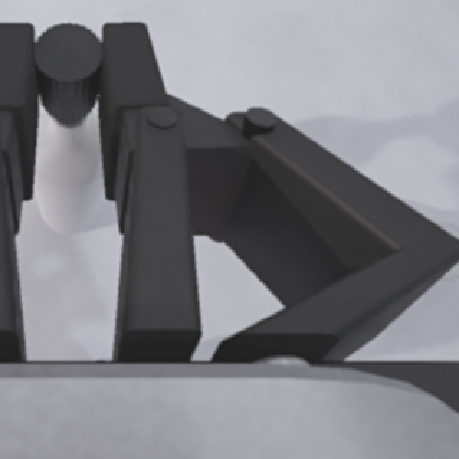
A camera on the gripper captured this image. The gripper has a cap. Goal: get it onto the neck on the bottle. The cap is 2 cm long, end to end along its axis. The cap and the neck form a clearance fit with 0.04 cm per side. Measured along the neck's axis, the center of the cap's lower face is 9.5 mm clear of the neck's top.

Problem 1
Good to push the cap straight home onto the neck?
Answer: Yes. It's lined up and straight, so guide it straight on.

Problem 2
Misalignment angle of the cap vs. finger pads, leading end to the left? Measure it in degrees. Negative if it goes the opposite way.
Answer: 0

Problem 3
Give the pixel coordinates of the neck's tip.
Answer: [69, 111]

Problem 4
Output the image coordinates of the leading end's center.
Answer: [68, 95]

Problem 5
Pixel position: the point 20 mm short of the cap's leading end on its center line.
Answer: [68, 50]

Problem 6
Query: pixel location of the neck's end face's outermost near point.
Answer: [69, 128]

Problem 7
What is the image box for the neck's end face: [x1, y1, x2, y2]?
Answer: [49, 94, 88, 128]

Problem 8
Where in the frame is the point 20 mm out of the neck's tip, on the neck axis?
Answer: [68, 73]

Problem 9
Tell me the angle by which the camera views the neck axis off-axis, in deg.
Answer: 26°

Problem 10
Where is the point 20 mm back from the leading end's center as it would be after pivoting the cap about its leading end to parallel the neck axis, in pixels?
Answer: [68, 50]

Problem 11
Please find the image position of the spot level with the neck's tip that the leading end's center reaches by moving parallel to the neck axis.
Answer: [68, 111]

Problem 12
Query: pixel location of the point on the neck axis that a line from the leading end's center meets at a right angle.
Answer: [69, 94]
